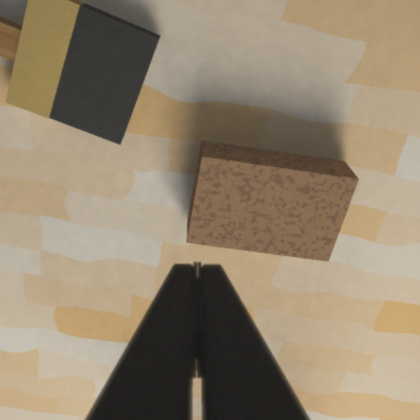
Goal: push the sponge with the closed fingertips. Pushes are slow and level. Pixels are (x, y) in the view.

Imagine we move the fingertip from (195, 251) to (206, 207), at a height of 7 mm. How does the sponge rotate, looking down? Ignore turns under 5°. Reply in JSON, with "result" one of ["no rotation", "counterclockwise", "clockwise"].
{"result": "clockwise"}
